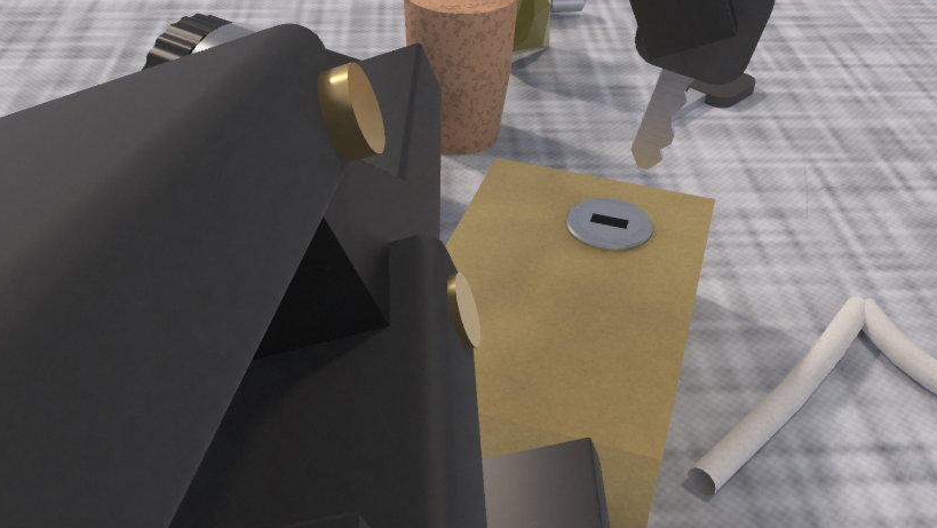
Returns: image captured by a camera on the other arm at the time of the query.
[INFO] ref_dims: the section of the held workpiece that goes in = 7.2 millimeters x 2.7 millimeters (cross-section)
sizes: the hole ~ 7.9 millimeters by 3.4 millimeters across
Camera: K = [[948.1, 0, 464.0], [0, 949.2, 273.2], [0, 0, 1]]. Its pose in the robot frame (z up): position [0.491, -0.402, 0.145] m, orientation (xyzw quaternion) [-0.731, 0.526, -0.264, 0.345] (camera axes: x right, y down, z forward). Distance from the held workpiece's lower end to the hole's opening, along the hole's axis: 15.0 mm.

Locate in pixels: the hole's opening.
(609, 221)
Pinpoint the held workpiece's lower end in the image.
(643, 165)
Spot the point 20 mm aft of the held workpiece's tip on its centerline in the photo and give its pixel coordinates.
(679, 75)
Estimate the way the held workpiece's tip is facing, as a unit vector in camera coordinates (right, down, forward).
[-0.24, 0.79, 0.57]
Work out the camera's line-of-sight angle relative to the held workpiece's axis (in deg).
65°
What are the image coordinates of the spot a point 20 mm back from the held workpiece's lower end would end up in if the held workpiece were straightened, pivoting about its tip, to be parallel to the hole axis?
(658, 74)
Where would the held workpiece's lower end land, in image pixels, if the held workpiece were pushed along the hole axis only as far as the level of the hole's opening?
(633, 225)
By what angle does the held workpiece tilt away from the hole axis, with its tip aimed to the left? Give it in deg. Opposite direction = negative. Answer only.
+12
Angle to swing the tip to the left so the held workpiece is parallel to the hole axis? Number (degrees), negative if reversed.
-12
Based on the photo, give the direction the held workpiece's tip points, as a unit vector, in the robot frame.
[-0.11, 0.19, -0.97]
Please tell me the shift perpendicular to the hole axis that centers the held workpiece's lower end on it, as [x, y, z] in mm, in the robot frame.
[-0.2, 5.1, 0.0]
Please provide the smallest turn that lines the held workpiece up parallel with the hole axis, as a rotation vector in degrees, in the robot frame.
[-11, -6, 0]
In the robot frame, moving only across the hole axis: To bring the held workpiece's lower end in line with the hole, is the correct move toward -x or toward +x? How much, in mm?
-x, 0.2 mm
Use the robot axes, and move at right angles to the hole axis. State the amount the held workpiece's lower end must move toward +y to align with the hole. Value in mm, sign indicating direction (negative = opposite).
+5.1
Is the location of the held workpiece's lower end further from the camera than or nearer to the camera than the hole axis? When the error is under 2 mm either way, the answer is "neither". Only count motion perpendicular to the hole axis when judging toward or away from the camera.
neither
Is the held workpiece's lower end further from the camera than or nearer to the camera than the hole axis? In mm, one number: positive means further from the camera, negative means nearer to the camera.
-0.3
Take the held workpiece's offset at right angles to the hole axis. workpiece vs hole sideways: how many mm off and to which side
5.1 mm, right
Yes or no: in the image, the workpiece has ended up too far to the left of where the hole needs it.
No
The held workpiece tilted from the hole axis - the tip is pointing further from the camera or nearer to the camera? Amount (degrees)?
nearer, 5°
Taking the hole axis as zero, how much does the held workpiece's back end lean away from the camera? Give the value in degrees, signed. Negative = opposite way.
+5
